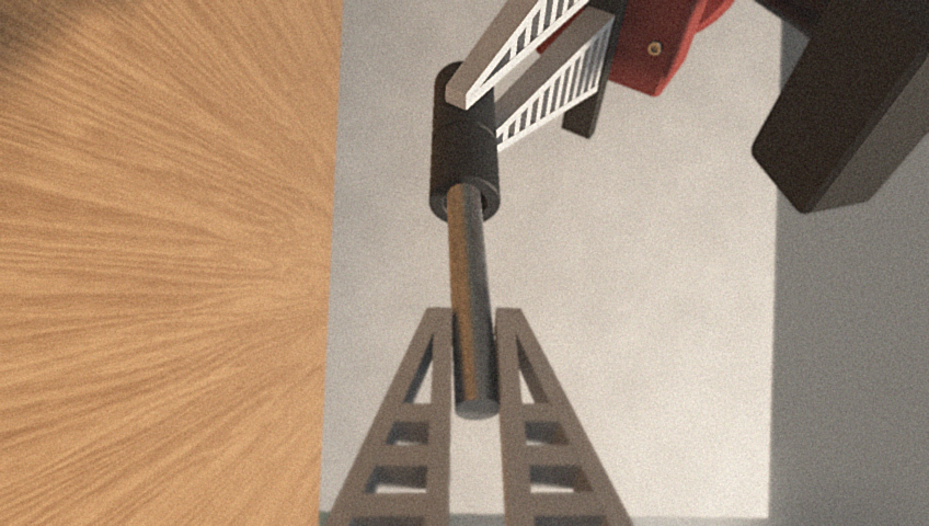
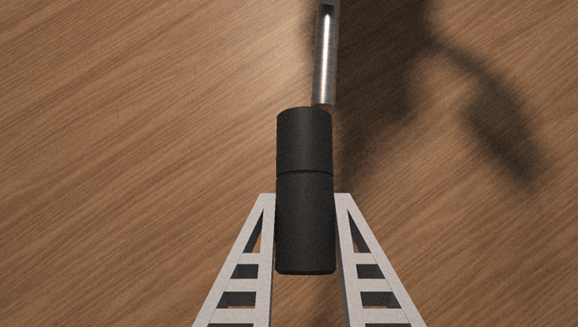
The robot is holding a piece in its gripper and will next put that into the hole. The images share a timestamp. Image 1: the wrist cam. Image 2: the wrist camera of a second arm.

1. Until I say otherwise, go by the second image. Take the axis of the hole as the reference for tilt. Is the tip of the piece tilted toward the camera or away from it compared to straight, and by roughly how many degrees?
Away from the camera, 2°
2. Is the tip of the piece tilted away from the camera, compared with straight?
Yes
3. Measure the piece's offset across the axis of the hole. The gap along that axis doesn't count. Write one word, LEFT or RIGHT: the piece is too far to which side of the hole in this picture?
RIGHT
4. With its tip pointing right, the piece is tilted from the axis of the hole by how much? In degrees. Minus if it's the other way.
-4
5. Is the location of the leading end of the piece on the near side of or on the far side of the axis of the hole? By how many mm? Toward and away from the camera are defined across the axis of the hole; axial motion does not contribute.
0.7 mm to the far side
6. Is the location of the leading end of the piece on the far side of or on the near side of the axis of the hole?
far side
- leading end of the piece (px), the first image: [463, 196]
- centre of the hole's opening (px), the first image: [464, 203]
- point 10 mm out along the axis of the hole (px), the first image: [465, 239]
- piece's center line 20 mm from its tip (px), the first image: [468, 270]
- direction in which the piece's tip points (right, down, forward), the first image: [-0.05, -0.76, 0.65]
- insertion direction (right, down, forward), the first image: [-0.01, -0.80, 0.60]
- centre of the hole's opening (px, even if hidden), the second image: [304, 117]
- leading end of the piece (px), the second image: [322, 107]
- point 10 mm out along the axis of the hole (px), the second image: [303, 84]
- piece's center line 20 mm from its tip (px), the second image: [326, 44]
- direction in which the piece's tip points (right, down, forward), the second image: [-0.07, 0.98, -0.20]
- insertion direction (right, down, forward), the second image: [0.00, 0.97, -0.24]
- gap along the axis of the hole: 3.0 mm
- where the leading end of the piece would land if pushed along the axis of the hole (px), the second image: [323, 117]
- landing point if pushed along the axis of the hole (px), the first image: [463, 185]
